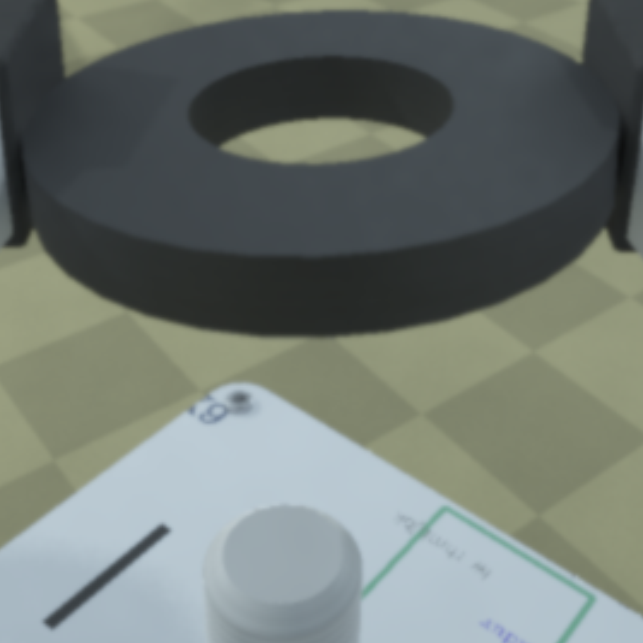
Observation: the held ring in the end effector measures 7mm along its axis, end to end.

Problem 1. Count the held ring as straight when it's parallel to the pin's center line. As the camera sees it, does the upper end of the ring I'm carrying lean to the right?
No

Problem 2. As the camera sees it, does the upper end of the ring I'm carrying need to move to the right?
Yes

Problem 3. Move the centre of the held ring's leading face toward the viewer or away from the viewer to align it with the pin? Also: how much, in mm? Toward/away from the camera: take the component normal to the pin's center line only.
toward, 11.8 mm

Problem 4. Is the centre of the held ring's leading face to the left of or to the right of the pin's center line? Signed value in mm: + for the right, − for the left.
3.9

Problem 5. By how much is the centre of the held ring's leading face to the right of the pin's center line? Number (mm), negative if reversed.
3.9

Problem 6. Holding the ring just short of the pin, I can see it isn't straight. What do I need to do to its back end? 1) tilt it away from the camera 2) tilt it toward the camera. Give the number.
2

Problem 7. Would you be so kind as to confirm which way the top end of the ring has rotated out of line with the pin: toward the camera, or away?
Away
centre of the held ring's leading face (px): [323, 172]
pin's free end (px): [282, 551]
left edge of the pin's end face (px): [222, 552]
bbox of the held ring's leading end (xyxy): [32, 67, 613, 341]
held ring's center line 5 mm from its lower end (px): [321, 124]

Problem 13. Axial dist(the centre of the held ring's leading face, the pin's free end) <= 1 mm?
no
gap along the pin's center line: 36.5 mm
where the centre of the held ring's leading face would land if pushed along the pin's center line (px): [320, 462]
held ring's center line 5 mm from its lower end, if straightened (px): [324, 126]
